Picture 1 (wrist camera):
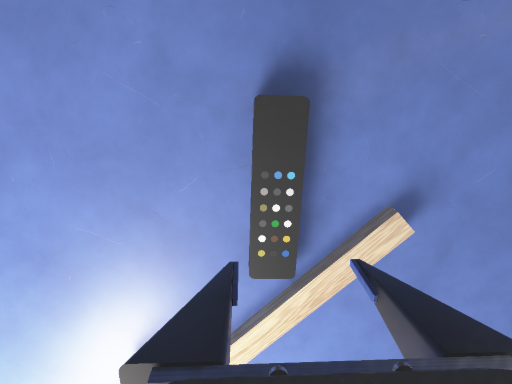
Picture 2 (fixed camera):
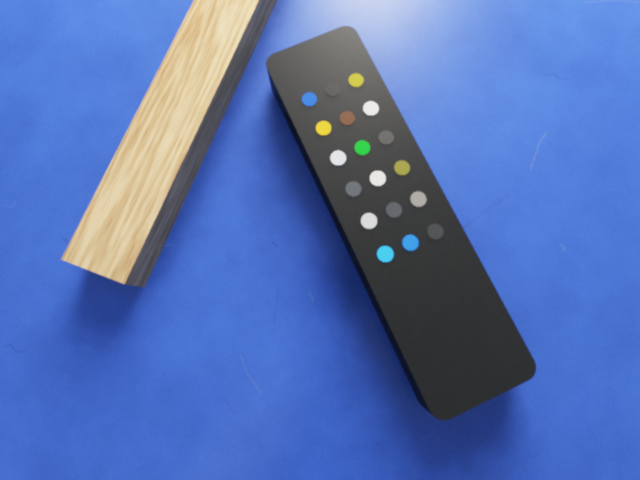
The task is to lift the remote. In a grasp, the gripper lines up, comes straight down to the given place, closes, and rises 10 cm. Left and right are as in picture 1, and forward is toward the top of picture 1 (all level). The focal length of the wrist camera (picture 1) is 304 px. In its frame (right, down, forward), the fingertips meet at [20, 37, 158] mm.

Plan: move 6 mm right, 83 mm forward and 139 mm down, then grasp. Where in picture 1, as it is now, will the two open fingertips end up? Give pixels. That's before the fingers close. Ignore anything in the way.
[246, 95] and [312, 95]

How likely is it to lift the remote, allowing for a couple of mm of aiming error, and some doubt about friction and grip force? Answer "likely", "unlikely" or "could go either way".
could go either way

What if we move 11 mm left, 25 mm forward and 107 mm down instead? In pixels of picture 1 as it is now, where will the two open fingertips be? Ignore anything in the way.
[226, 169] and [296, 169]

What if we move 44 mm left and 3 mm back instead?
[152, 271] and [265, 268]

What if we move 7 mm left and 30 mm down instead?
[227, 238] and [322, 236]

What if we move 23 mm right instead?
[283, 263] and [393, 261]

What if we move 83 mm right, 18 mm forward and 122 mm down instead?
[333, 171] and [397, 170]

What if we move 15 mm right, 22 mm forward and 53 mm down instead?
[262, 191] and [348, 190]

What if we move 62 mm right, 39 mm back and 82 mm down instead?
[316, 252] and [386, 250]

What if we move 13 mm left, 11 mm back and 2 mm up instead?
[213, 285] and [324, 282]
